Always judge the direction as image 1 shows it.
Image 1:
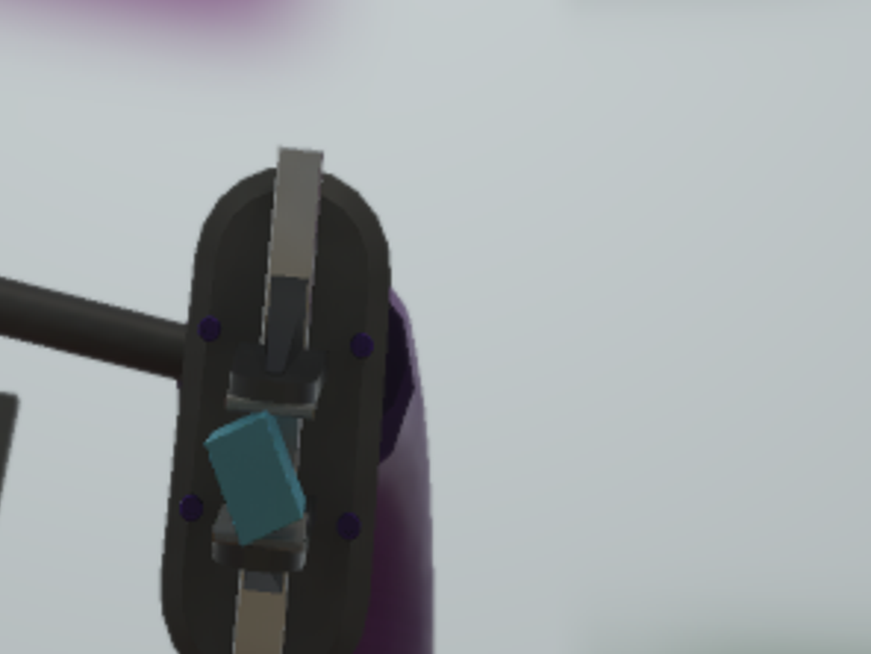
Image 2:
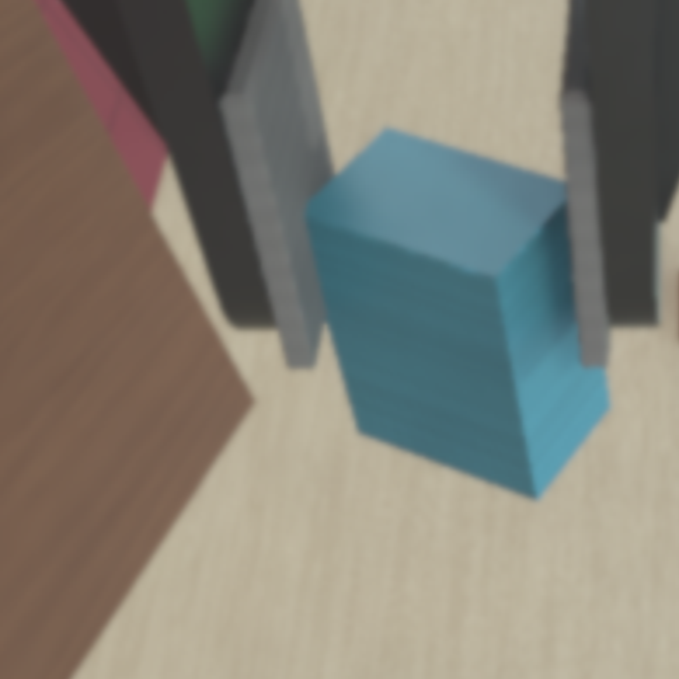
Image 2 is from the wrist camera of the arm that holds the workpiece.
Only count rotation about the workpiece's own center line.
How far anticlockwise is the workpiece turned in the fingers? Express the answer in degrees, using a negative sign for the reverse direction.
28.2
